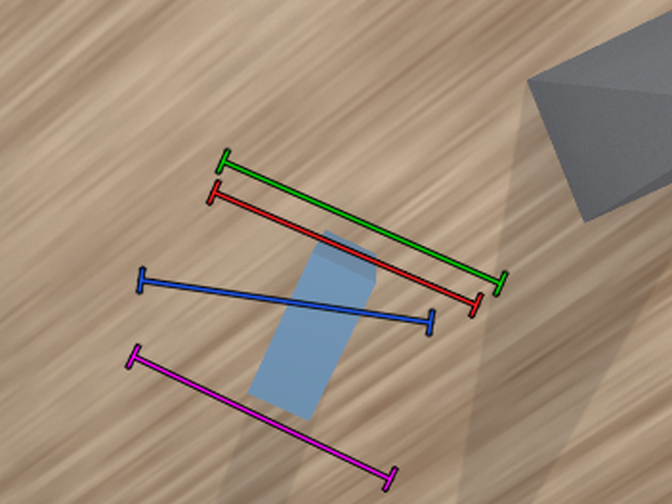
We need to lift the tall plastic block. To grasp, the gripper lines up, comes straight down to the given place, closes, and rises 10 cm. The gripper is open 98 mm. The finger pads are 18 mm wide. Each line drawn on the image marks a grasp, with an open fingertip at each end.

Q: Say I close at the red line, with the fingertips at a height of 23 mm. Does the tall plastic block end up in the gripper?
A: Yes
